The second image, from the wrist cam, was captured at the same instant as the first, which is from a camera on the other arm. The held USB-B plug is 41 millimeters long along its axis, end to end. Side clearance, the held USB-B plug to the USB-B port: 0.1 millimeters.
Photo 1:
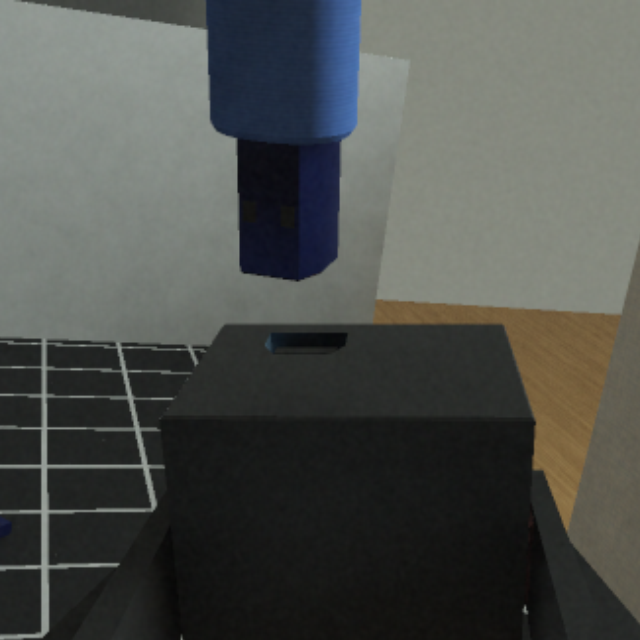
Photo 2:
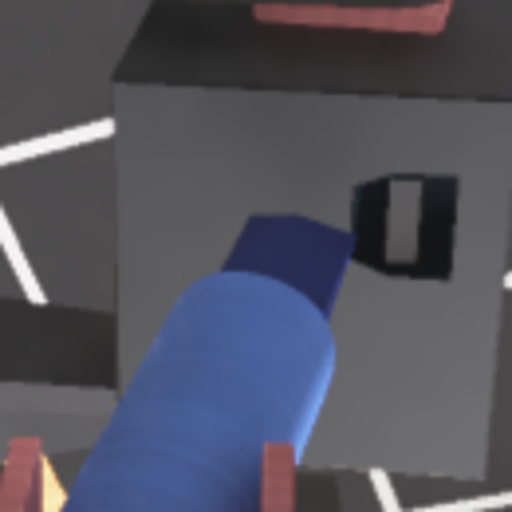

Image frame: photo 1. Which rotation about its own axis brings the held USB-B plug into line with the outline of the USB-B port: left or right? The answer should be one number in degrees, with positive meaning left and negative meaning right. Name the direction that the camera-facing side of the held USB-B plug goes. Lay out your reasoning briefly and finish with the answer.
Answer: Across its leading end, its midline runs from [243, 259] to [325, 271]
Matched to the USB-B port, that would run from [240, 263] to [327, 268]
So it's rolled about 14° left
So: -14
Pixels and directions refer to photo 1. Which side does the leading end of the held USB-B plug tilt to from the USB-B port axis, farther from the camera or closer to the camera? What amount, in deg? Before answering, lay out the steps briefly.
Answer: If it were straight, the held USB-B plug would be seen about 78° from end-on
It's seen about 71° from end-on
Its rear end leans 78 - 71 = 7° closer to the camera, so its leading end points farther from the camera
So: 7° farther
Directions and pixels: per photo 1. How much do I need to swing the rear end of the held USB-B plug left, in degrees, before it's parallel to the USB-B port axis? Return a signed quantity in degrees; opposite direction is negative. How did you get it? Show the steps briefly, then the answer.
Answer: Leading end at [284, 265]
20 mm back along its center line: [283, 27]
If it were straight, that would be at [272, 25]
The difference has a component of 11.0 px right
At about 12.15 px/mm, that's 11.0 / 12.15 = 0.9 mm
Its rear end leans asin(0.9 / 20) = 3° that way, so its leading end points left
So: 3
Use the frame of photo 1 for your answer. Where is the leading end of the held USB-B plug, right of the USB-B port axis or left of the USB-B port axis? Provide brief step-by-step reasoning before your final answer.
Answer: Leading end at [284, 265], USB-B port at [305, 343]
Gap along the axis ≈ 9.5 mm
Pushed straight in, it lands at [288, 364]
Its miss has a component of 17.8 px left
Scale that way ≈ 10.06 px/mm
Offset = 17.8 / 10.06 = 1.8 mm
So: left
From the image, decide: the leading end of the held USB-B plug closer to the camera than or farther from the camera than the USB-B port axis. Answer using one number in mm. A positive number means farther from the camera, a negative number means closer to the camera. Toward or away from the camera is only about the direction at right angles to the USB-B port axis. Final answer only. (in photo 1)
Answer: -6.9
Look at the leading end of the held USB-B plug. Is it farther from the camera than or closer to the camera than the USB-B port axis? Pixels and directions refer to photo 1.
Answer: closer
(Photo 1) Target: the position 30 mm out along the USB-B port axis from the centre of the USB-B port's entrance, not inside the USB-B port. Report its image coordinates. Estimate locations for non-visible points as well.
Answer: [292, 20]
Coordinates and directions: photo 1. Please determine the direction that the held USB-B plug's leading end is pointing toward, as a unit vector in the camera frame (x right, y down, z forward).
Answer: [-0.05, 0.86, 0.52]
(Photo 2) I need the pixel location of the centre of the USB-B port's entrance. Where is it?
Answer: [402, 226]
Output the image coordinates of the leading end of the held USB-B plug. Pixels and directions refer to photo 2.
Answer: [291, 264]
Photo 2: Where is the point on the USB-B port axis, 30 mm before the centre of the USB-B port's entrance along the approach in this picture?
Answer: [372, 433]
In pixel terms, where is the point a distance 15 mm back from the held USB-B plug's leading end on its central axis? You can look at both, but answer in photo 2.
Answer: [236, 377]
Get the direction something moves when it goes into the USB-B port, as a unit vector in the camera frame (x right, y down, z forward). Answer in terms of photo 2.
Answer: [0.18, -0.52, 0.84]
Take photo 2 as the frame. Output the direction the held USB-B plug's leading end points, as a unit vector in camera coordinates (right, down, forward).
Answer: [0.29, -0.56, 0.78]
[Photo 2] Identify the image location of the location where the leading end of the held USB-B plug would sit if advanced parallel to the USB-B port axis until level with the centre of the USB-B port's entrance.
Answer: [305, 208]
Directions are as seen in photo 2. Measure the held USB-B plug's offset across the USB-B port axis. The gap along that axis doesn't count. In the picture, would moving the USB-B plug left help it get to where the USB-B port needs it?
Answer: No
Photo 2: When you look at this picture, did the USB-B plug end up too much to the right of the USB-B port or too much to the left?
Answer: left
